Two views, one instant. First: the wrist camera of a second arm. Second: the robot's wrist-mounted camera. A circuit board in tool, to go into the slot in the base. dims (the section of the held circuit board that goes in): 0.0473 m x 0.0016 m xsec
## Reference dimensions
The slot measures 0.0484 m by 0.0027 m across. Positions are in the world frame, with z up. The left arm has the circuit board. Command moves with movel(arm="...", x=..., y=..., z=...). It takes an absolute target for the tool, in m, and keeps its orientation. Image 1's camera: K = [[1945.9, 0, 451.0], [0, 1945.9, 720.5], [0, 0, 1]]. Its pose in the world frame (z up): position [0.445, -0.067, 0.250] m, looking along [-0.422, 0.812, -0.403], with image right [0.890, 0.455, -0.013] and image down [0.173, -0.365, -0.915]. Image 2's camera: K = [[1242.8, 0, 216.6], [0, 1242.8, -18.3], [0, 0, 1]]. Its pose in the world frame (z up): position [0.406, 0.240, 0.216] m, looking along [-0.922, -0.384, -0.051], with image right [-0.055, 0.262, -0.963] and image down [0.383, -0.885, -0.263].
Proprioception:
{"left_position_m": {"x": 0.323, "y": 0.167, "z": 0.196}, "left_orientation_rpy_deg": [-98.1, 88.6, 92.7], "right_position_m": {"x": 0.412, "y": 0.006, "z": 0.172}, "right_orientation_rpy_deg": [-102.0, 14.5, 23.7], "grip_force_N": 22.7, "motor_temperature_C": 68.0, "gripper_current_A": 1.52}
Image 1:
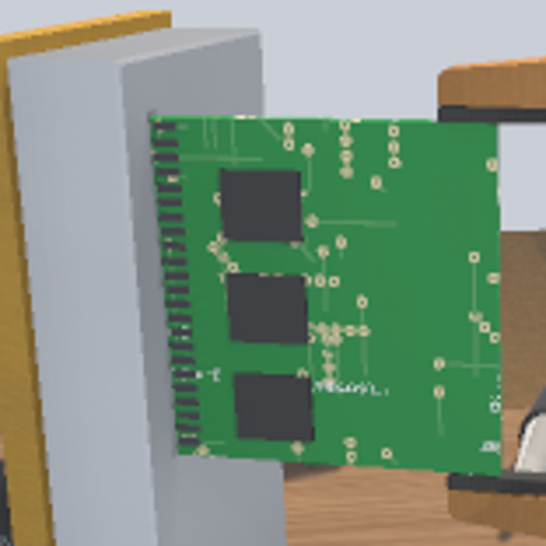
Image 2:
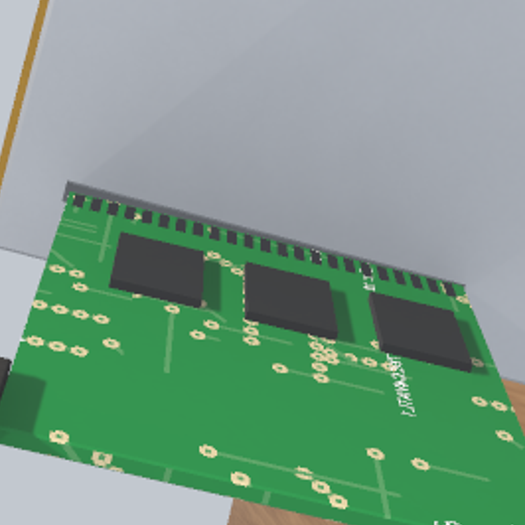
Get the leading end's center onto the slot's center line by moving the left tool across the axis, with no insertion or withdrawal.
movel(arm="left", x=0.323, y=0.167, z=0.196)

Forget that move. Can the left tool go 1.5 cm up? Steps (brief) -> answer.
Now at {"x": 0.323, "y": 0.167, "z": 0.196}
Move by {"x": 0.000, "y": 0.000, "z": 0.015}
x: 0.323 + 0.000 = 0.323
y: 0.167 + 0.000 = 0.167
z: 0.196 + 0.015 = 0.211
=> movel(arm="left", x=0.323, y=0.167, z=0.211)

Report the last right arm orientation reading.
[-102.0, 14.5, 23.7]
